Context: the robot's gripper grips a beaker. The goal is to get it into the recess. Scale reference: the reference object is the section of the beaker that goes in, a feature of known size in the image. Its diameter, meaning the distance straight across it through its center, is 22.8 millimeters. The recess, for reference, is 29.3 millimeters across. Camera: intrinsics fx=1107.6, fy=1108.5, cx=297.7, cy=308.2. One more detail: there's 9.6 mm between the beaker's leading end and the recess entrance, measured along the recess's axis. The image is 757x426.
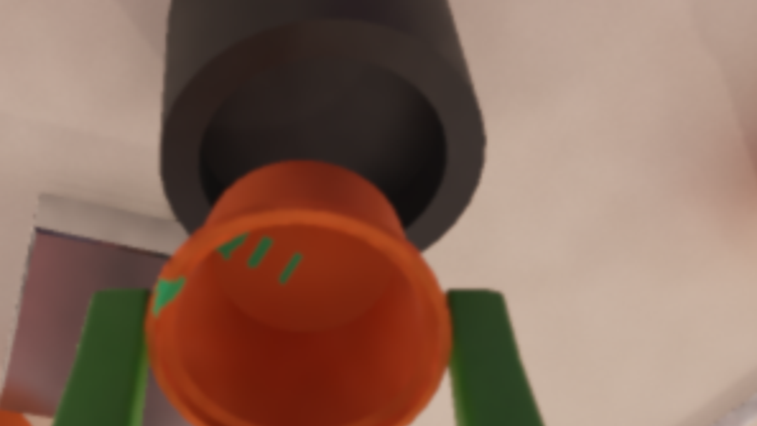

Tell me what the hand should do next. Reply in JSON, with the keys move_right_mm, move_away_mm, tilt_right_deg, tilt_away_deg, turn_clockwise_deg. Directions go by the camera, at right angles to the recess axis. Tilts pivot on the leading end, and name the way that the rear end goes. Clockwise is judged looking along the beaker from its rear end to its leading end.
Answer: {"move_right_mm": 3.2, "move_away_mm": -4.6, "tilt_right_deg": 4, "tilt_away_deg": 12, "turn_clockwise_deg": 0}
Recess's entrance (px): [323, 165]
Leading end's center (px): [303, 251]
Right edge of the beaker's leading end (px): [403, 245]
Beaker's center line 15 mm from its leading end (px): [299, 324]
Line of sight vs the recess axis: 37.2 degrees
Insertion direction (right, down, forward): [-0.05, -0.70, 0.72]
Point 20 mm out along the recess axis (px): [336, 281]
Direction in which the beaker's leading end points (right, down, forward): [0.04, -0.54, 0.84]
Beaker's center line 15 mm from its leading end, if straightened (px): [311, 346]
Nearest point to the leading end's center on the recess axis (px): [329, 218]
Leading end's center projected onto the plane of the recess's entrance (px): [299, 198]
